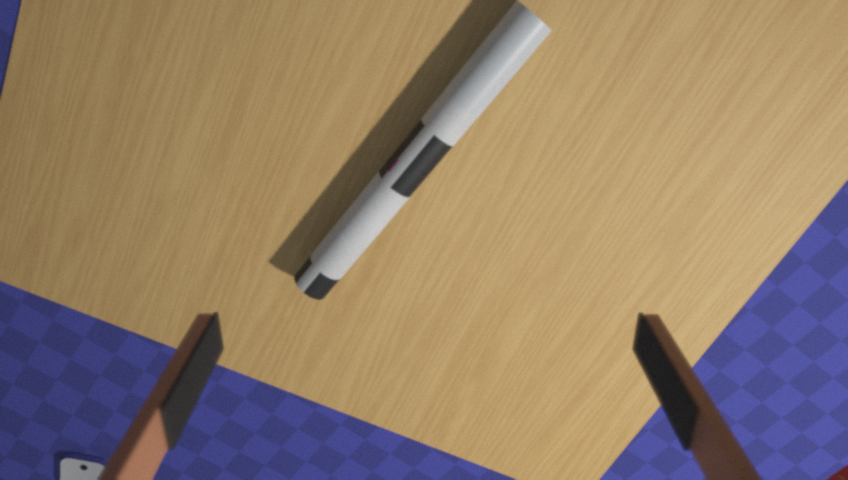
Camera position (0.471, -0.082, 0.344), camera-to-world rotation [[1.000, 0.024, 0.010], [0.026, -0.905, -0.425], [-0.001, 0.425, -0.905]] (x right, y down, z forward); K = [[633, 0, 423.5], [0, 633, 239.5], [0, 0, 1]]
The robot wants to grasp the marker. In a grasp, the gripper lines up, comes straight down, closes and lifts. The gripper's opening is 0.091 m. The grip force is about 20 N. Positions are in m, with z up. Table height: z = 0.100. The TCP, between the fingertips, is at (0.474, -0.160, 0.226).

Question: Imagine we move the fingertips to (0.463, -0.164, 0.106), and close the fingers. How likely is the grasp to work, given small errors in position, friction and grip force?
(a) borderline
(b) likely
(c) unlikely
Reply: a

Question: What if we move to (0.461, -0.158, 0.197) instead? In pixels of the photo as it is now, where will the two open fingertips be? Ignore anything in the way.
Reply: (202, 263) and (551, 263)

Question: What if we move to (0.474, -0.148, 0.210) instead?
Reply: (234, 253) and (621, 253)
